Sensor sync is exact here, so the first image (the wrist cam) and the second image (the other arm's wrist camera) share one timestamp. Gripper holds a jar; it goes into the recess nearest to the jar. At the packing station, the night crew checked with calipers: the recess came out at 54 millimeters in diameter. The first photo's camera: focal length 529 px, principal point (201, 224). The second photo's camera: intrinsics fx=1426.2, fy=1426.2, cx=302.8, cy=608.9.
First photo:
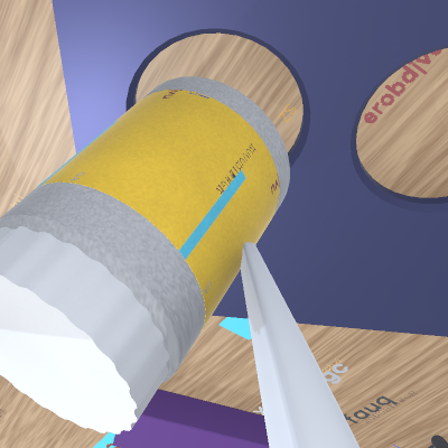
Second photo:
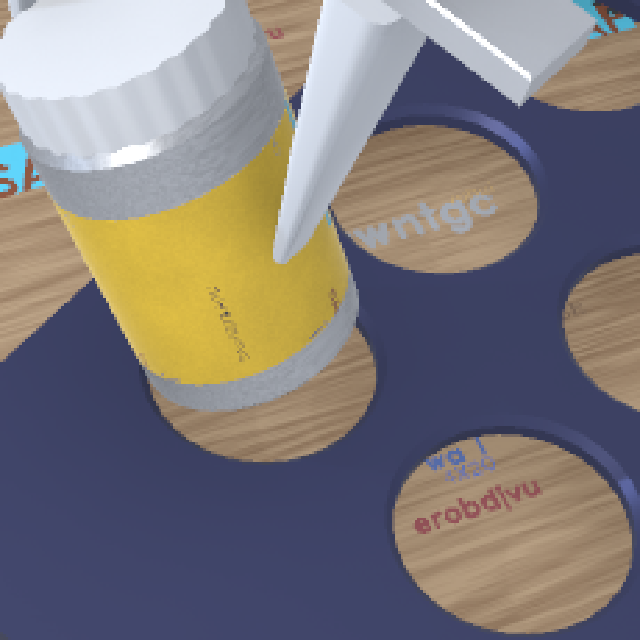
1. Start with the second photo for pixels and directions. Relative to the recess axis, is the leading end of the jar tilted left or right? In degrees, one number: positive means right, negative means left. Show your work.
Leading end at (252, 334)
50 mm back along its center line: (170, 150)
If it were straight, that would be at (252, 169)
The difference has a component of 83.1 px left
At about 5.1 px/mm, that's 83.1 / 5.1 = 16.3 mm
Its rear end leans asin(16.3 / 50) = 19° that way, so its leading end points right
Final answer: 19
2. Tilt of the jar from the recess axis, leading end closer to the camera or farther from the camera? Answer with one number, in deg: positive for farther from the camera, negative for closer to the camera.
-10
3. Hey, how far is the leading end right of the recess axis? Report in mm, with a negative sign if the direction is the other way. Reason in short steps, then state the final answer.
Leading end at (252, 334), recess at (263, 360)
Gap along the axis ≈ 13.3 mm
Pushed straight in, it lands at (252, 370)
Its miss has a component of 10.1 px left
Scale that way ≈ 4.28 px/mm
Offset = 10.1 / 4.28 = 2.4 mm
Final answer: -2.4
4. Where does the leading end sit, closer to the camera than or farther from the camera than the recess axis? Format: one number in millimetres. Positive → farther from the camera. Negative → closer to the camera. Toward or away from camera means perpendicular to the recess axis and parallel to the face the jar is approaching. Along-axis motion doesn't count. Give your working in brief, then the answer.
The second photo: leading end at (252, 334), recess at (263, 360)
The first photo: leading end at (212, 153), recess at (216, 121)
Let g be the gap along the axis, d the offset away from the second photo's camera, and s the offset to the right in the second photo
s ≈ -2.4 mm
In the second photo it looks 5.9 mm out along the axis: 0.61 g + 0.79 d = 5.9
In the first photo it looks 9.5 mm out along the axis: 0.47 g - 0.61 d - 0.64 s = 9.5
Solving: g = 13.3 mm, d = -2.8 mm
Final answer: -2.8
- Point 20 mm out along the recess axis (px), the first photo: (210, 154)
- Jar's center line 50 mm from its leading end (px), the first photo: (118, 262)
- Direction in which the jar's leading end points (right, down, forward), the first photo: [0.46, -0.60, 0.65]
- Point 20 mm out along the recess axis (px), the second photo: (263, 304)
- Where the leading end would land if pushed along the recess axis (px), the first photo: (215, 132)
